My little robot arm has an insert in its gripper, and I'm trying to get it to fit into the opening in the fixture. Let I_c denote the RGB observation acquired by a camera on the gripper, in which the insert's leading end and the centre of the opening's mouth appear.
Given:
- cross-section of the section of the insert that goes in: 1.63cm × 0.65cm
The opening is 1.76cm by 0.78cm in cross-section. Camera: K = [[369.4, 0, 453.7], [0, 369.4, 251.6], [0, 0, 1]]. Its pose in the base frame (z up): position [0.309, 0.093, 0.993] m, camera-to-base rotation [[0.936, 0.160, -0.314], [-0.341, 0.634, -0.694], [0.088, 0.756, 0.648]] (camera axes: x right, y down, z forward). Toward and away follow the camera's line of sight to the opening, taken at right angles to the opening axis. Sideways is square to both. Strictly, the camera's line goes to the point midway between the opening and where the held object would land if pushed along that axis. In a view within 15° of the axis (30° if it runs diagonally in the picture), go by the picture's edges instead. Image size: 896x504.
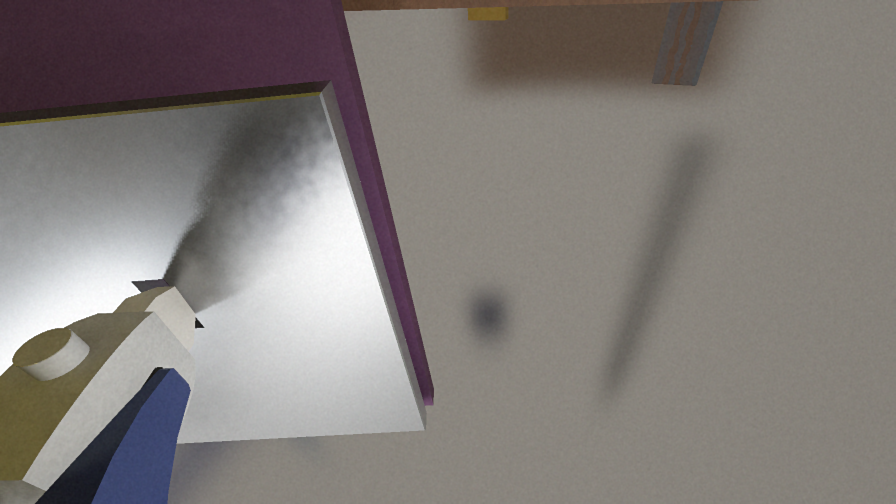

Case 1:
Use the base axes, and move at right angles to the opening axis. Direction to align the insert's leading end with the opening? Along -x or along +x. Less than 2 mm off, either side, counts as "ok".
-x
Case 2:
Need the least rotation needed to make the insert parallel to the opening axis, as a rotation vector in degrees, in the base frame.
[0, 0, 0]
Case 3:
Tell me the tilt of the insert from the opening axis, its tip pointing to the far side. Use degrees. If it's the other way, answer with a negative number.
0
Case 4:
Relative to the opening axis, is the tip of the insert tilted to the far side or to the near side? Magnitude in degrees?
0°
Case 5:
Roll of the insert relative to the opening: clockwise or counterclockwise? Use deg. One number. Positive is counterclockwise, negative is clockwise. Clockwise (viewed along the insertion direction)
-3
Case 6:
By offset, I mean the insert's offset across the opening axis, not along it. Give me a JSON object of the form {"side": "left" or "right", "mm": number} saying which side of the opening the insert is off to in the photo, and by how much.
{"side": "right", "mm": 0.7}
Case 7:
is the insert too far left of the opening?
no
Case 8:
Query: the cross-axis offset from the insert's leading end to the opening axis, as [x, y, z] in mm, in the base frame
[-2.7, 1.0, 1.6]
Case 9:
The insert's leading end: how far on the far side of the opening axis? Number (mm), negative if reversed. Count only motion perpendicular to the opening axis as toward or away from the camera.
-3.2
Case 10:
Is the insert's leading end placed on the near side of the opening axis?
Yes
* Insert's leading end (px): [177, 301]
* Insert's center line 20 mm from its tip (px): [120, 377]
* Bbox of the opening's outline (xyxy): [130, 278, 204, 329]
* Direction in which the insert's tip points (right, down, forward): [-0.01, -0.65, 0.76]
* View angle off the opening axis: 58°
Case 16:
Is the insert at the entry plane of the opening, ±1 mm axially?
Yes
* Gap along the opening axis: 0.2 mm
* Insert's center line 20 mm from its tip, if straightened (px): [120, 377]
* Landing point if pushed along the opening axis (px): [177, 300]
